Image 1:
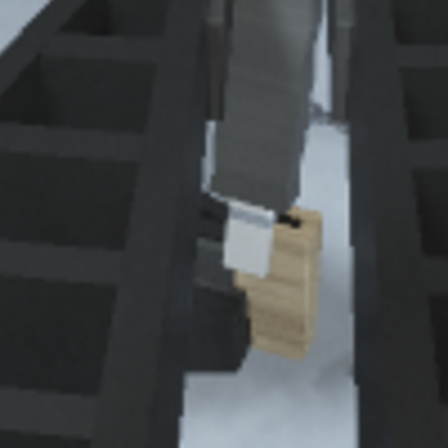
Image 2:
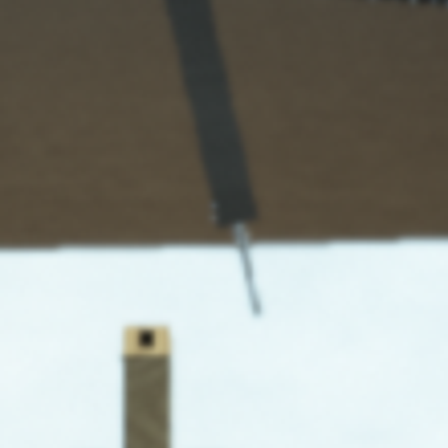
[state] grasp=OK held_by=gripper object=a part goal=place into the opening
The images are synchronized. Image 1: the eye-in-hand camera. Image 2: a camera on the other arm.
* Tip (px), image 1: (244,269)
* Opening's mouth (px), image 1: (279,218)
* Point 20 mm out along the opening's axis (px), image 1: (282,92)
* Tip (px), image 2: (256,309)
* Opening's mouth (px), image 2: (147,338)
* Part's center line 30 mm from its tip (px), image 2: (191,19)
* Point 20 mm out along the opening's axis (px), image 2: (146,145)
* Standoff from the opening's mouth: 3.1 mm
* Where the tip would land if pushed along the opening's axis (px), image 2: (255,337)
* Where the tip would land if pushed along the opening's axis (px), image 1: (244,286)
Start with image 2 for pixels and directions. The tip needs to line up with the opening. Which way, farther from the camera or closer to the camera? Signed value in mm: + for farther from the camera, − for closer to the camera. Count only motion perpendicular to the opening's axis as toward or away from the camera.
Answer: -0.7
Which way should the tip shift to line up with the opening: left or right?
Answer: Left
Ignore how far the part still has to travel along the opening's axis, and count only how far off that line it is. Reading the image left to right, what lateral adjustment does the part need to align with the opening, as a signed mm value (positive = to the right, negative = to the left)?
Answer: -11.1 mm
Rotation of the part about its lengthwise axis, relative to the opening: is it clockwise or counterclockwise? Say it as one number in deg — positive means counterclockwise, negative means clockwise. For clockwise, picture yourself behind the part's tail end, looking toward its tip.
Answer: -0.9
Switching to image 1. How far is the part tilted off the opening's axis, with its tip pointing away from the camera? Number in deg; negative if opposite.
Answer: -12.2
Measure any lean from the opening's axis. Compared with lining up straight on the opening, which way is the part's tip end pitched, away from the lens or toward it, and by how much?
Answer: Toward the lens, 12.2°
